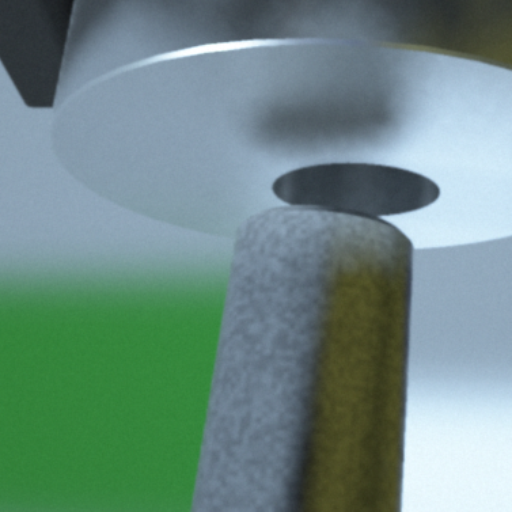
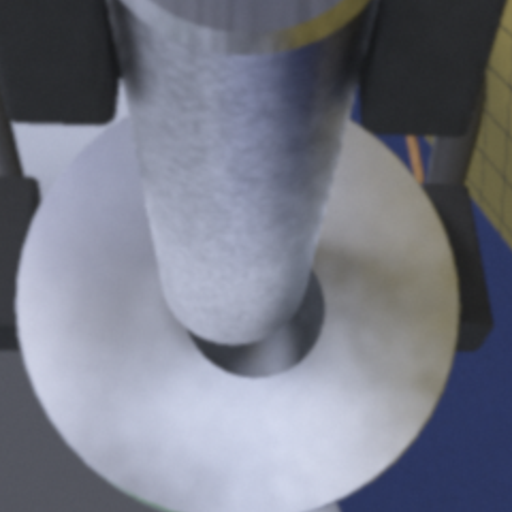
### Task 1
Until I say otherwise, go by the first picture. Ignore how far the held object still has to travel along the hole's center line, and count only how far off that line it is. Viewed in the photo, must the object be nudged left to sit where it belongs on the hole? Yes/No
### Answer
No
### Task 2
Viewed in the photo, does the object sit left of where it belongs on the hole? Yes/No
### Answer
Yes
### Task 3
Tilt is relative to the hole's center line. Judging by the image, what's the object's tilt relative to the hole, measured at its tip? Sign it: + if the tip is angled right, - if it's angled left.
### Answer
3°
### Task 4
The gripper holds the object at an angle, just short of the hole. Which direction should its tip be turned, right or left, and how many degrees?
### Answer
Left, 3 degrees
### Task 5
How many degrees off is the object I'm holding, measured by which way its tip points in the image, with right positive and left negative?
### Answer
3°
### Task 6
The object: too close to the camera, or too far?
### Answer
Too close
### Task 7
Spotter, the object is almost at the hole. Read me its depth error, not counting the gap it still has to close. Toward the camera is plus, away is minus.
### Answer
+3.5 mm
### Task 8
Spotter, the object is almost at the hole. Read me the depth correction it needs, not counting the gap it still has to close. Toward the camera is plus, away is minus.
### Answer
-3.5 mm
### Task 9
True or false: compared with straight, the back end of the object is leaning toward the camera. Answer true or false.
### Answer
true
